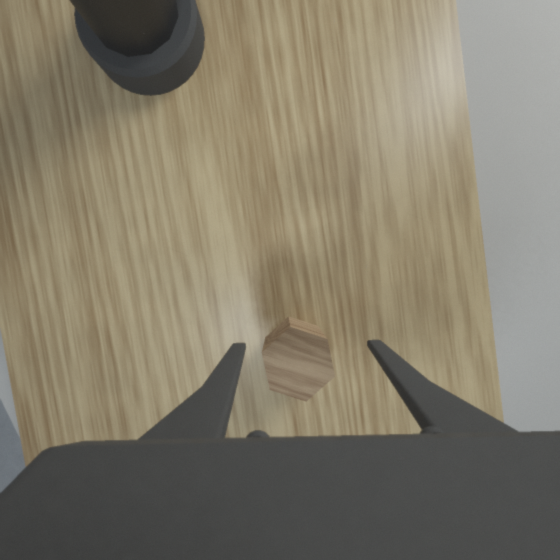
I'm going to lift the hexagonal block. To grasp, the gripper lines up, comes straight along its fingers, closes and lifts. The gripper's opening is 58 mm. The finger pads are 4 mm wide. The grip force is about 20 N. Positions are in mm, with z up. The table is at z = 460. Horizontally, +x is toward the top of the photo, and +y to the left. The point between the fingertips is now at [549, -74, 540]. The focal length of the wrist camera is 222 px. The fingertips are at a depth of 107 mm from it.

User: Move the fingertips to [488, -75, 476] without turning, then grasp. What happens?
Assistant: The fingers miss it, and close on air.

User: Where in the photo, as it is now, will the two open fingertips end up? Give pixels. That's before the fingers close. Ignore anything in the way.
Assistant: [260, 395] and [335, 394]
